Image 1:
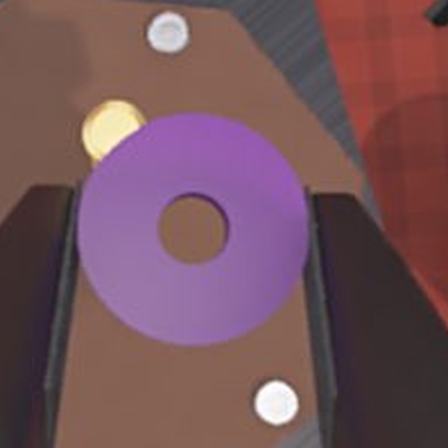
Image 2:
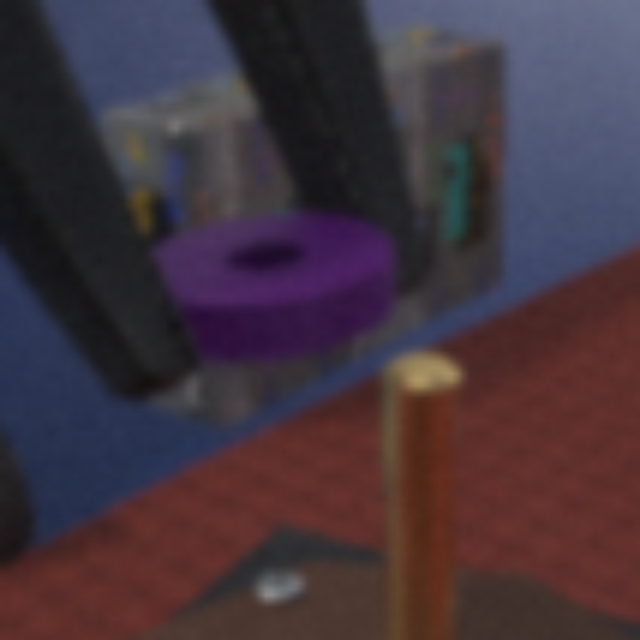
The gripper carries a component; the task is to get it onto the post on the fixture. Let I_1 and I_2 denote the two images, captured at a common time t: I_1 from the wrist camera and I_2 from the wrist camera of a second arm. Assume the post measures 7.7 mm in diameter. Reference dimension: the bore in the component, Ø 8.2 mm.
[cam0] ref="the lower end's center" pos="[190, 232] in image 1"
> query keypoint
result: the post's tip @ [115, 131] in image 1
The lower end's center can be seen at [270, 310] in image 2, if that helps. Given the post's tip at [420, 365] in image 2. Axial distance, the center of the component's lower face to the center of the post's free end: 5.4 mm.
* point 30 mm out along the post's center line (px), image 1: [103, 84]
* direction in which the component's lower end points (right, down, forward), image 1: [-0.03, 0.09, 1.00]
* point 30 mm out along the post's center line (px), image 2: [420, 83]
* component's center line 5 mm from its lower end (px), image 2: [266, 266]
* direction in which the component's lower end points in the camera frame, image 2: [0.06, 0.82, 0.56]
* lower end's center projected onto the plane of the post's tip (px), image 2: [273, 357]
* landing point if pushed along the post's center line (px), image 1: [190, 236]
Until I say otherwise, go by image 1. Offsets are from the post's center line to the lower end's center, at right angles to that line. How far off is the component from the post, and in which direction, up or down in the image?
13 mm down
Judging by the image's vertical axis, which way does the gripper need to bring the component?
Up
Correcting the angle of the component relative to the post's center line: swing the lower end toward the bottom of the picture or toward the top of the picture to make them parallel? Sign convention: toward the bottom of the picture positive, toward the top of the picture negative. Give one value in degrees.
2
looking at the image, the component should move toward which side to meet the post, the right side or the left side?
the left side
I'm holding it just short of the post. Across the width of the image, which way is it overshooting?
To the right.
